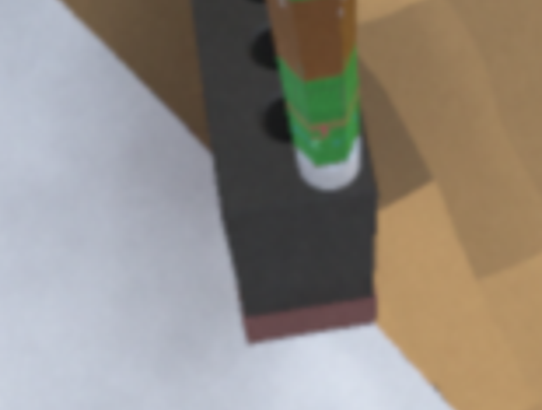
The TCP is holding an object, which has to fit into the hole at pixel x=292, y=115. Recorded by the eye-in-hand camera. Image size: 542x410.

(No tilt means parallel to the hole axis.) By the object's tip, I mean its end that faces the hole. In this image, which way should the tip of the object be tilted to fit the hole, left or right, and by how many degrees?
Left, 1.6 degrees
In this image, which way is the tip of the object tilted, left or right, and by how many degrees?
Right, 1.6 degrees
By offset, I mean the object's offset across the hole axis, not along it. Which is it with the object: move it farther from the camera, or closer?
Move it farther from the camera, 19 mm.
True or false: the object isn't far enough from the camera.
True
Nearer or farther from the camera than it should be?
nearer
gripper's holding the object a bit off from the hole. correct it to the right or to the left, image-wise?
to the left
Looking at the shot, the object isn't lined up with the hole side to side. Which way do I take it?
Left
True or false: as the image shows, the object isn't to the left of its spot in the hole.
True
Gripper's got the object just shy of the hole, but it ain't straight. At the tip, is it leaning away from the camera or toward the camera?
Away
